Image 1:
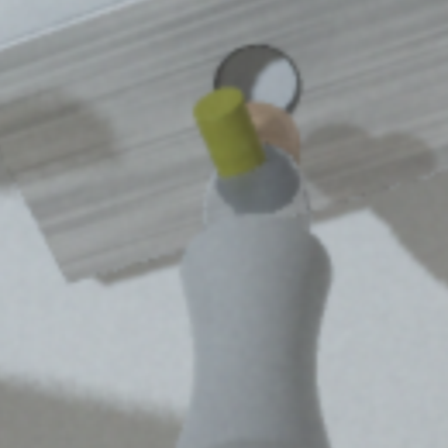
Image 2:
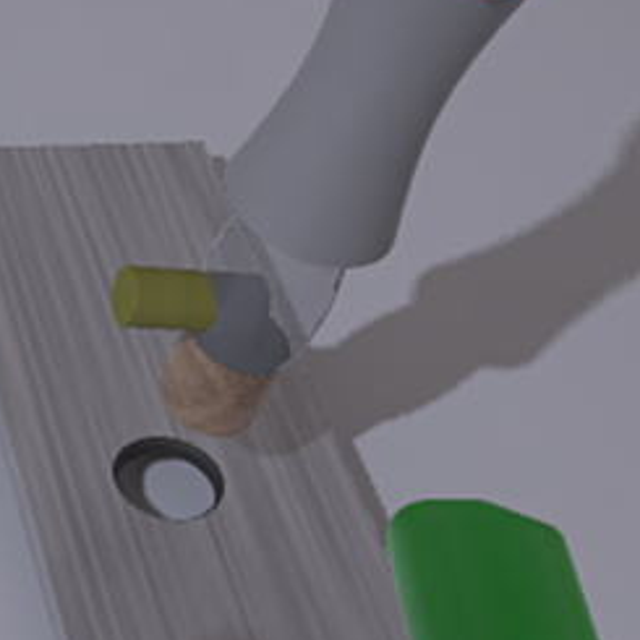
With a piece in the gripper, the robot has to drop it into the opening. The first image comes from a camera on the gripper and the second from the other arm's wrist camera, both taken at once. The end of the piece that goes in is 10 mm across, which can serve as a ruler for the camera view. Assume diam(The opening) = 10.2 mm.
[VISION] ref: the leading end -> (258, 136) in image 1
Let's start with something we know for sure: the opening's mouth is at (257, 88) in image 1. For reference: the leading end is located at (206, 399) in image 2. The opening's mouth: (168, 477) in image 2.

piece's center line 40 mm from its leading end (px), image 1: (255, 373)
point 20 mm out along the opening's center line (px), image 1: (257, 157)
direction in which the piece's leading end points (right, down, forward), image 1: [0.01, -0.74, 0.67]
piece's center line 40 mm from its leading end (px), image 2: (376, 77)
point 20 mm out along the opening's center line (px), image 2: (210, 332)
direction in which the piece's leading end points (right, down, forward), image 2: [-0.26, 0.69, 0.68]
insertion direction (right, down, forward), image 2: [-0.11, 0.73, 0.68]
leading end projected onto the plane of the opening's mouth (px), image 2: (183, 479)
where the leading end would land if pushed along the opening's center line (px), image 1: (257, 99)
